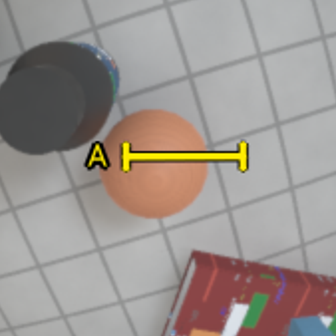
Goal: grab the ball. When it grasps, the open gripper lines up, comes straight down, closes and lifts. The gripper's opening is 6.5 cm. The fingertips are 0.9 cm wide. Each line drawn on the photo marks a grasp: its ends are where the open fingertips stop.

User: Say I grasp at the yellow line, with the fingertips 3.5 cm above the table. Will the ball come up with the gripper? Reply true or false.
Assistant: false
